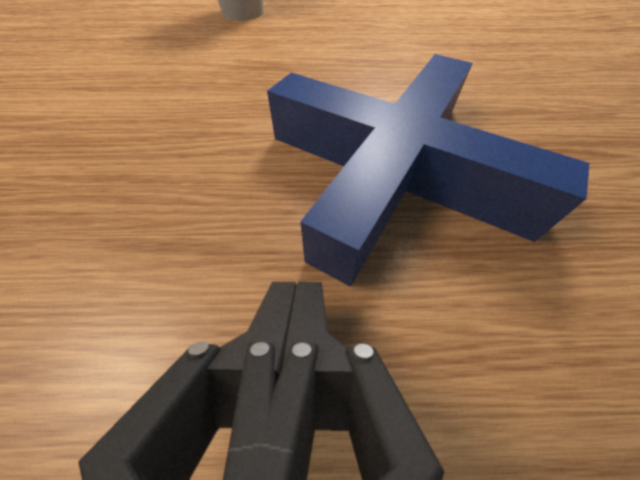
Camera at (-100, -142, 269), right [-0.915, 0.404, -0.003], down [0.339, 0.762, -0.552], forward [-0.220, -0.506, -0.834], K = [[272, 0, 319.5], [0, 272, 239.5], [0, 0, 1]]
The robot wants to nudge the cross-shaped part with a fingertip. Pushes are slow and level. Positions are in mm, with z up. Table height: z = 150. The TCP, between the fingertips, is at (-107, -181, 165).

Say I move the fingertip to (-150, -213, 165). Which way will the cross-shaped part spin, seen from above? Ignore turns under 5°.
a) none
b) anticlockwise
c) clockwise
a

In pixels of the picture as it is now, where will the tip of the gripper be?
(355, 211)

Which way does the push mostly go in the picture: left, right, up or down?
up

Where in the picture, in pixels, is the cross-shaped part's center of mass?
(400, 148)

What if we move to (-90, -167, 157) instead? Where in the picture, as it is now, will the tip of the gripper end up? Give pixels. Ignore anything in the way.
(269, 362)
